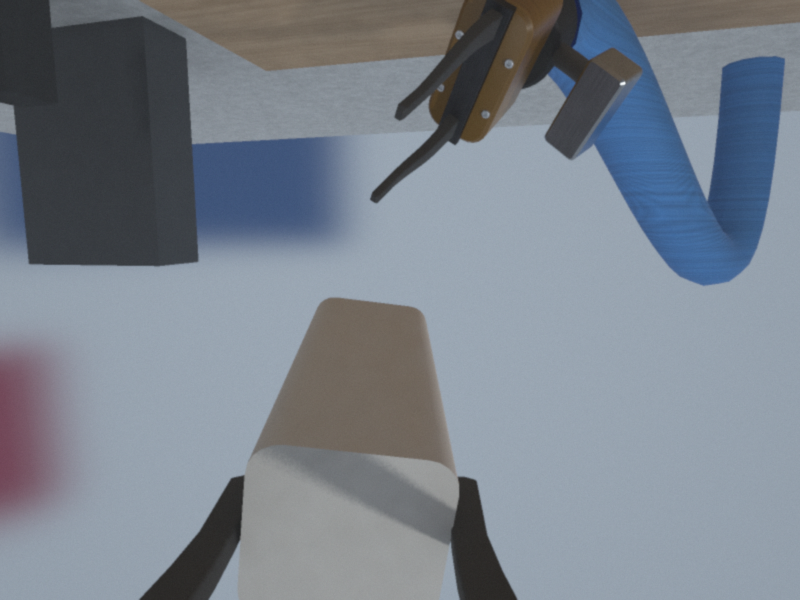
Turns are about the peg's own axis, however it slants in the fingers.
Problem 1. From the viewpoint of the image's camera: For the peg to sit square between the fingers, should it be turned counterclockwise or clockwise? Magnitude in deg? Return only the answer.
8 degrees counterclockwise
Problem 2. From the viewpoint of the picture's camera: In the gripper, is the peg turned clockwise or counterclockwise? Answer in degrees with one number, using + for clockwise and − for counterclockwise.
+8
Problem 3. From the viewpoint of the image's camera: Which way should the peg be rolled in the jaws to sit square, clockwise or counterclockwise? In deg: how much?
8 degrees counterclockwise
